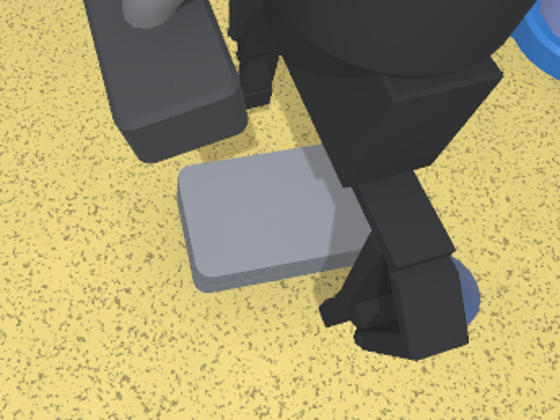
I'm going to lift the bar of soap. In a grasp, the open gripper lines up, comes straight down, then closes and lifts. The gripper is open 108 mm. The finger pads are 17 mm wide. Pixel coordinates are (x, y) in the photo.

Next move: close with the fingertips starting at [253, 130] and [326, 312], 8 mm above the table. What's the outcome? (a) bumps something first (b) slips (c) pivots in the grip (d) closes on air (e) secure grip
e
